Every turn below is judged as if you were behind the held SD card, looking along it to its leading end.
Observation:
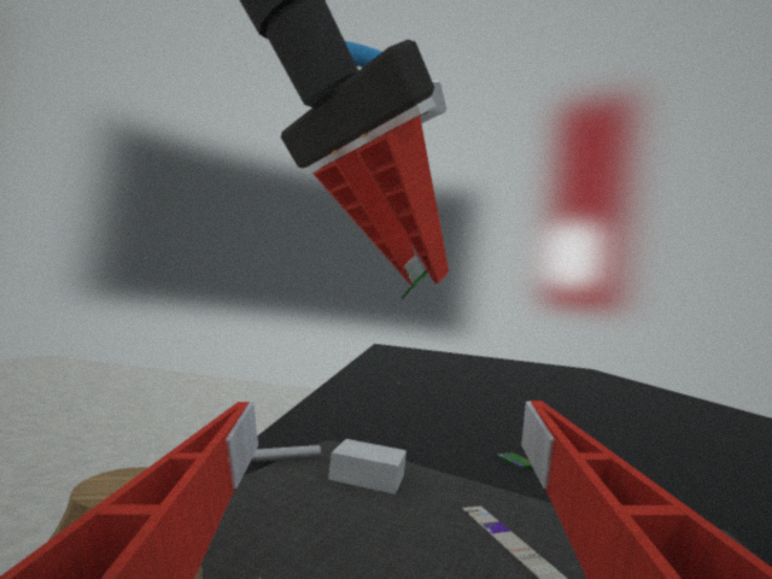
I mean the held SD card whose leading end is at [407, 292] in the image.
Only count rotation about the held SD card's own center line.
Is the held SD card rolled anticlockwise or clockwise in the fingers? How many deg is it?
31° clockwise
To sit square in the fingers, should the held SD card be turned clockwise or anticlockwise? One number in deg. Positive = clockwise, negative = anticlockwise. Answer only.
-31
